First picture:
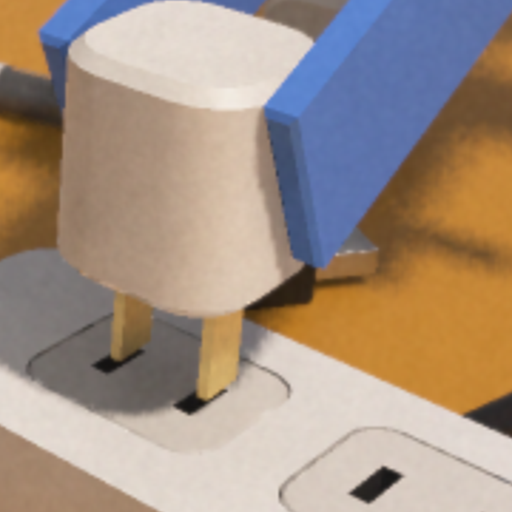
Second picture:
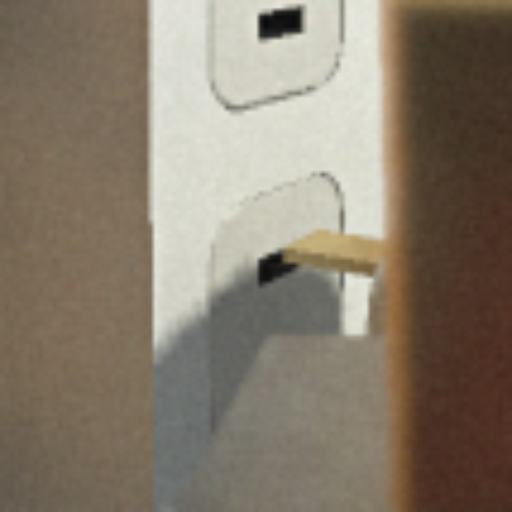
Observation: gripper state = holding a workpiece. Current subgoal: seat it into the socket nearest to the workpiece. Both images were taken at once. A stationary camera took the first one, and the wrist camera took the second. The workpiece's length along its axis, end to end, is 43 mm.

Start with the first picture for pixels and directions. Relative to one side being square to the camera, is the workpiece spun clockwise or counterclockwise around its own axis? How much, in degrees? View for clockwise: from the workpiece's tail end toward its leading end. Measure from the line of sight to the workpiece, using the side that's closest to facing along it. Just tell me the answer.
clockwise, 32.2°

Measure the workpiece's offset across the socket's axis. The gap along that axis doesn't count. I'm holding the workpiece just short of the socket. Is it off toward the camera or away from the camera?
It's off toward the camera.

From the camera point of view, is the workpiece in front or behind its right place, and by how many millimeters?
In front, 2 mm
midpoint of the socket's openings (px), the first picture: (158, 378)
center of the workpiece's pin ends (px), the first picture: (172, 370)
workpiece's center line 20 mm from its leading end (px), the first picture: (185, 223)
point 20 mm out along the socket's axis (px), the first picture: (170, 232)
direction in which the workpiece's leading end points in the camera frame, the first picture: [-0.05, 0.93, 0.35]
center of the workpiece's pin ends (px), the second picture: (300, 305)
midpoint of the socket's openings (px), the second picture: (280, 323)
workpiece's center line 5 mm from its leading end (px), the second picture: (342, 312)
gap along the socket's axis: 2 mm
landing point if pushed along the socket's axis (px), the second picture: (282, 301)
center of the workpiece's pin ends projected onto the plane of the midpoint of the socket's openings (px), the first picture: (171, 386)

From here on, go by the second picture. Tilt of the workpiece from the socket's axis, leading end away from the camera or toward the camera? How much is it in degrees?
toward, 0.3°

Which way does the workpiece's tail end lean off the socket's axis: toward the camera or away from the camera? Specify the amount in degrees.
away, 0.3°
